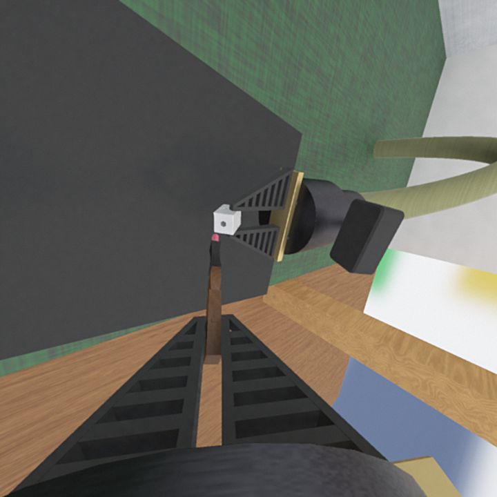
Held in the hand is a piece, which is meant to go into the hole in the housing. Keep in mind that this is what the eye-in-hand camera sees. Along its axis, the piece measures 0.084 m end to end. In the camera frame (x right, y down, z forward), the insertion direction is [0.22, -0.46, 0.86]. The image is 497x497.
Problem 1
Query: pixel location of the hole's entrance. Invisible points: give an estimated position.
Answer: [223, 224]
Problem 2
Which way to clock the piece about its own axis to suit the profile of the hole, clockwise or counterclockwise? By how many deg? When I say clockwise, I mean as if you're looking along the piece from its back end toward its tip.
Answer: Unclear from this view: probably between 7° clockwise and 35° counterclockwise. I'd look again from closer, or from another side.
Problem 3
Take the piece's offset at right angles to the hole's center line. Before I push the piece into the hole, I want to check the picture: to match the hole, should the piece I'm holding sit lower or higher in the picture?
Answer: higher
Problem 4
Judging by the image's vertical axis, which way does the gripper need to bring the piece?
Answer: Up
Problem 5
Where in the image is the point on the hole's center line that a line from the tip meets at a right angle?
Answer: [215, 232]
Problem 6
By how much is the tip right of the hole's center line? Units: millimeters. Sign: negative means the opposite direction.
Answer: -0.3
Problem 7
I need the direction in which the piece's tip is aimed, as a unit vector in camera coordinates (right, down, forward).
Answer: [-0.12, -0.60, 0.79]
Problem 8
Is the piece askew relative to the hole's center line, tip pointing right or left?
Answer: left
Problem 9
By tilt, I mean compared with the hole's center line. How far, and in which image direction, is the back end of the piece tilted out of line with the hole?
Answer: 19° to the right
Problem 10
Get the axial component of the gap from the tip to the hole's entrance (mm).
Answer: 17.1 mm
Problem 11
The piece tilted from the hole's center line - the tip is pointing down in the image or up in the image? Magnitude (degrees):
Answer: up, 9°
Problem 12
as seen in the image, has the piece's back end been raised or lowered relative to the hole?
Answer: it's been lowered.
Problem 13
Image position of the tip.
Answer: [215, 236]
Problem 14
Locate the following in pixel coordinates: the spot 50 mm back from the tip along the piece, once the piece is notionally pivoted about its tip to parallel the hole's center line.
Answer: [179, 277]
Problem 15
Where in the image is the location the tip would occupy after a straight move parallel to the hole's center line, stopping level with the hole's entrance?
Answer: [223, 227]
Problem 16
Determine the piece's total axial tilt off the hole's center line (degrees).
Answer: 21°
